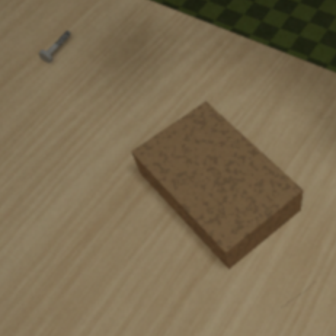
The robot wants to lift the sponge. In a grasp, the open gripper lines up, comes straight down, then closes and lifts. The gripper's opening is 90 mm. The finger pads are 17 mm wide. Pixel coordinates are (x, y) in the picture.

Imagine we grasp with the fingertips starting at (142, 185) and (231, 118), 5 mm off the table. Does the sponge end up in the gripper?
Yes
